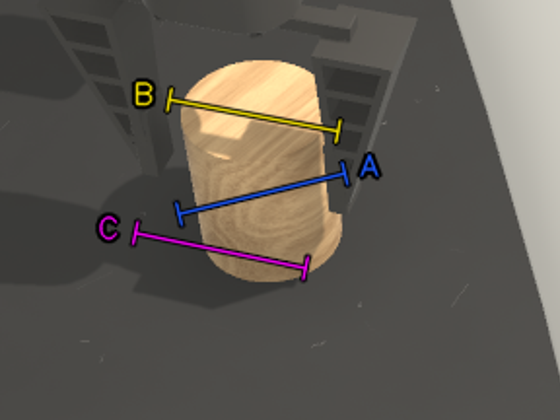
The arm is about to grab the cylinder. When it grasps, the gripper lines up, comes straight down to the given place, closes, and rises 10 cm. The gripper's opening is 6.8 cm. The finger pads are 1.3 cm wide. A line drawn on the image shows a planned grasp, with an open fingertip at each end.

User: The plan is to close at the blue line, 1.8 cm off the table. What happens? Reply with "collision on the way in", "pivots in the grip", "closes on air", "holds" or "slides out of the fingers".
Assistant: holds
